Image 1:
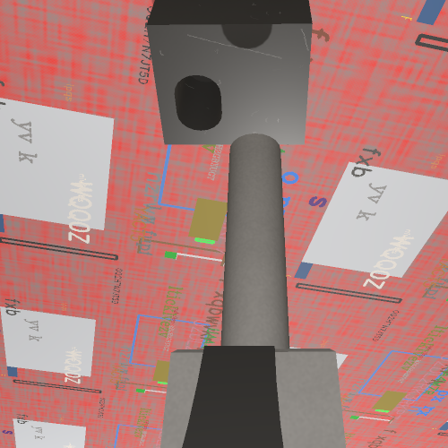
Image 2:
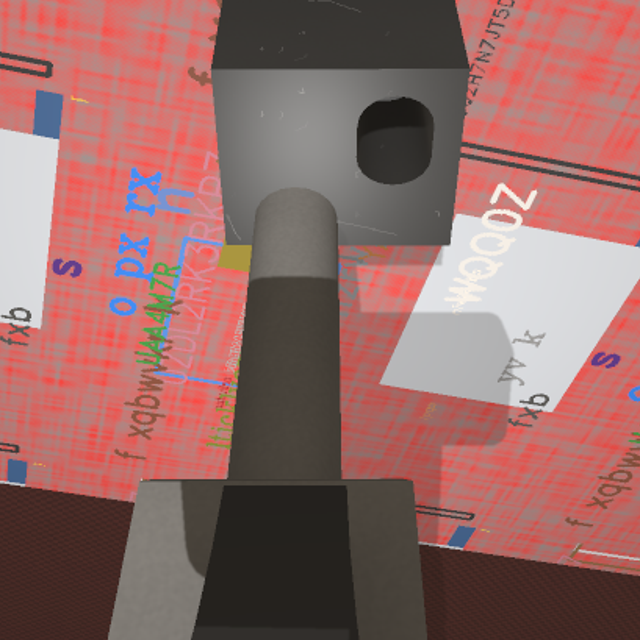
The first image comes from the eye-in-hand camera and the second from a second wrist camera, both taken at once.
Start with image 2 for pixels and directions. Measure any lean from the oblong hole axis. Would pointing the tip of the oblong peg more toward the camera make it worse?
No
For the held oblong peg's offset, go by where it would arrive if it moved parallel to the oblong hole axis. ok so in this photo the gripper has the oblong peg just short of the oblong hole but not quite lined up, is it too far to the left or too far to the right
too far to the left
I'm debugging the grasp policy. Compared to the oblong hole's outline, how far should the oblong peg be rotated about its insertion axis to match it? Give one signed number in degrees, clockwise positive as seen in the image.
1.8°
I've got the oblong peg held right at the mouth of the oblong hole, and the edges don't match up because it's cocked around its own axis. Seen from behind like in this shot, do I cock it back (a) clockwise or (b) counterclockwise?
a
